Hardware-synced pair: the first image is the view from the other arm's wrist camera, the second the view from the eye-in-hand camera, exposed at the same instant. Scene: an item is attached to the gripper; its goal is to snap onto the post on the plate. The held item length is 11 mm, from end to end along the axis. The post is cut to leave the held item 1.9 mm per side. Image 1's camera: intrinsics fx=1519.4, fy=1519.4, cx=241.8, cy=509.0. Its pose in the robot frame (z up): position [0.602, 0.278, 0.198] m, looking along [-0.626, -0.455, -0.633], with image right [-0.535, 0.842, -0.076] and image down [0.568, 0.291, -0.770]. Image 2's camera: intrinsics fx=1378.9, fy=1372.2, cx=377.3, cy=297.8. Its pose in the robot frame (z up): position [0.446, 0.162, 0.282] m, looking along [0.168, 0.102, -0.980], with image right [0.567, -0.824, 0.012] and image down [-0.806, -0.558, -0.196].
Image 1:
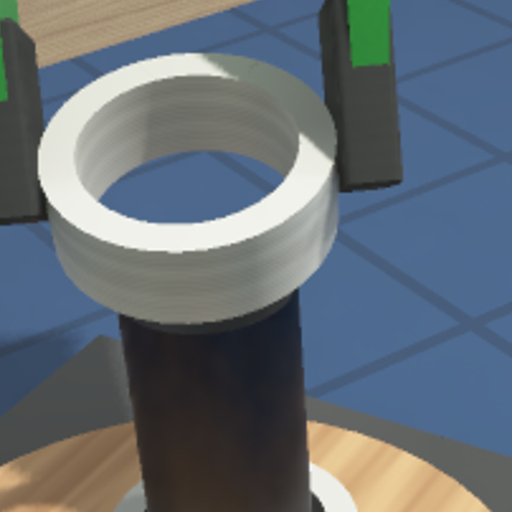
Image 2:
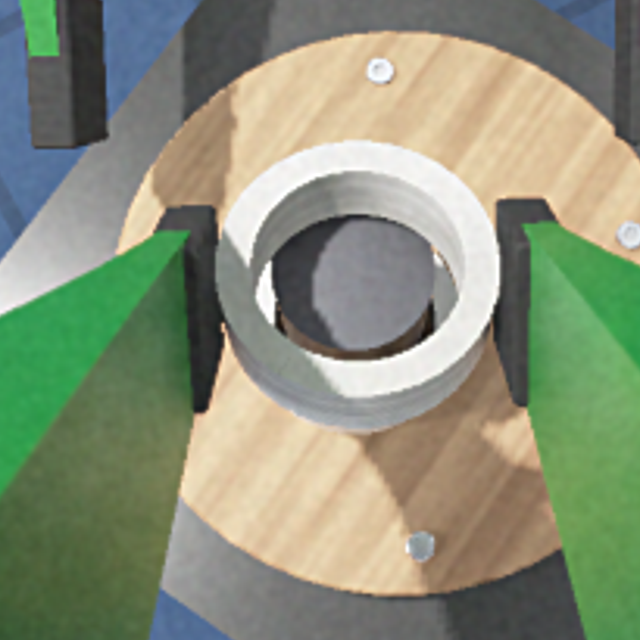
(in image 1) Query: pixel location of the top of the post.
(206, 284)
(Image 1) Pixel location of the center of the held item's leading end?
(195, 221)
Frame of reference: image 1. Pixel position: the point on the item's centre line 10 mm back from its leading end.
(187, 155)
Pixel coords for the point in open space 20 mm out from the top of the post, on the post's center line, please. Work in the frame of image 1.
(189, 126)
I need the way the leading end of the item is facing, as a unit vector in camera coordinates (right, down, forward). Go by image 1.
[0.07, 0.60, 0.80]
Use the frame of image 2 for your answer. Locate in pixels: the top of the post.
(352, 268)
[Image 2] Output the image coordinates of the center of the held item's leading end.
(357, 302)
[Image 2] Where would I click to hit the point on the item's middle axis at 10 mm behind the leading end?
(357, 268)
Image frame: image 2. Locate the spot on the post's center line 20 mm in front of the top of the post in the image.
(351, 231)
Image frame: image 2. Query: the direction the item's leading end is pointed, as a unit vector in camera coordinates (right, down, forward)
[-0.02, 0.42, 0.91]
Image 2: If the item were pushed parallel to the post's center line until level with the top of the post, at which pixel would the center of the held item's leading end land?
(357, 310)
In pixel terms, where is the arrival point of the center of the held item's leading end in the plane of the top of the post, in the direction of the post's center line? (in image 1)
(199, 260)
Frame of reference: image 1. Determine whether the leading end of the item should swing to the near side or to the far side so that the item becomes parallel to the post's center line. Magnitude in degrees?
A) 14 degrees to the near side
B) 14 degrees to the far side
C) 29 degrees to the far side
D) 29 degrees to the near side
A
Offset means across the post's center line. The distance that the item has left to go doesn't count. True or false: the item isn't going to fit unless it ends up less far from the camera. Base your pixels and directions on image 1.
True
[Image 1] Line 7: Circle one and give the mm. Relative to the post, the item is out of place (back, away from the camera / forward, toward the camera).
Back, away from the camera, 5.6 mm
